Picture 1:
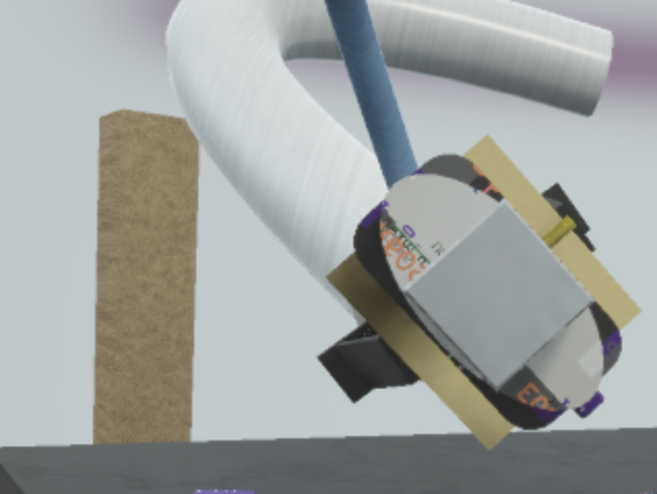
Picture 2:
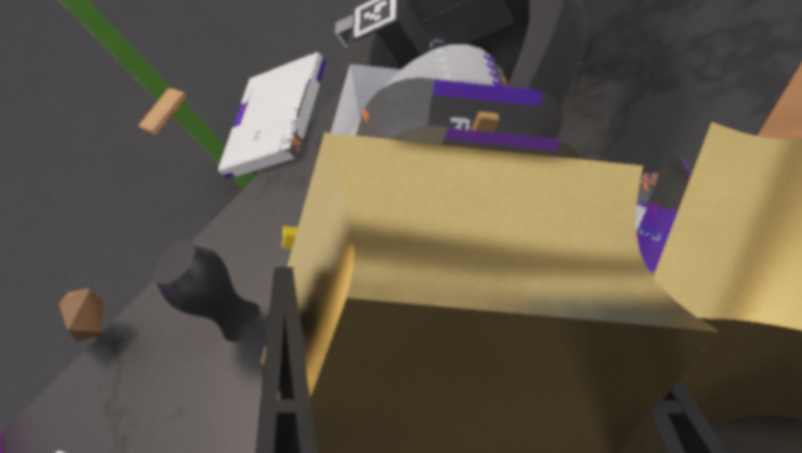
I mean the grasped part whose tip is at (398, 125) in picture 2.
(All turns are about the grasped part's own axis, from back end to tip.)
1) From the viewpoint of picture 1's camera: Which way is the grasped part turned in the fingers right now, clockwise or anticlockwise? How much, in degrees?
Anticlockwise, 5.7 deg

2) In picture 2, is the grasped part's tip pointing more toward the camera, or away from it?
Away

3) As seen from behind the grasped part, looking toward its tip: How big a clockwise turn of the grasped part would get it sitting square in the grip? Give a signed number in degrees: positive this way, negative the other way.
-5.7

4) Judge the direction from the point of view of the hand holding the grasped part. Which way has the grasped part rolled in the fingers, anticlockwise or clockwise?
Clockwise

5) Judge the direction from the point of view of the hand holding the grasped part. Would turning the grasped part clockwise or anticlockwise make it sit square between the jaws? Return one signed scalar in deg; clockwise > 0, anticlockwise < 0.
-5.7
